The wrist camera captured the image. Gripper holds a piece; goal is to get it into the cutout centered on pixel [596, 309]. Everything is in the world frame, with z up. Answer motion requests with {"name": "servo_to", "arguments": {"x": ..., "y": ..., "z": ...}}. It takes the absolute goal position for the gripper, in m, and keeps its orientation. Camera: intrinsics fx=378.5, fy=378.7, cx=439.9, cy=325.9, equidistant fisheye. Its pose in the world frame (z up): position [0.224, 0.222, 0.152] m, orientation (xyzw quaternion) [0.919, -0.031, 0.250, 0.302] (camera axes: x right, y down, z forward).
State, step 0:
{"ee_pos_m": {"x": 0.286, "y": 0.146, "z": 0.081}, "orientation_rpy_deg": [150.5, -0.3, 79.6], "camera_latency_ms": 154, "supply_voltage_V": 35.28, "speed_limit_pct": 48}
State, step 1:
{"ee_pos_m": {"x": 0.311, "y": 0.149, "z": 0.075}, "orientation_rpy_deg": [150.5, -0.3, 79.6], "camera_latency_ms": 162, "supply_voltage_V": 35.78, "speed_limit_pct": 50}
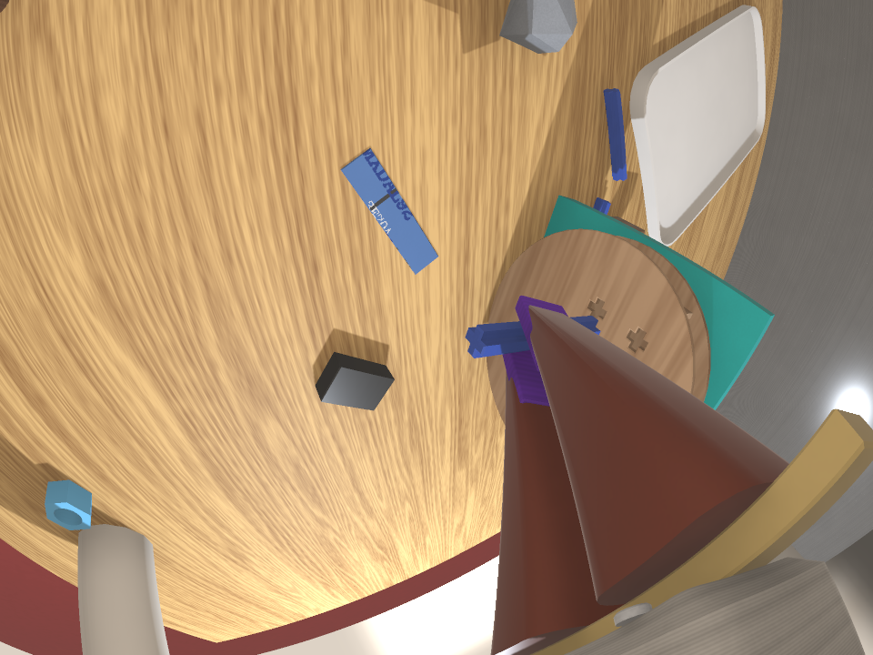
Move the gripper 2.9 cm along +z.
{"name": "servo_to", "arguments": {"x": 0.311, "y": 0.149, "z": 0.104}}
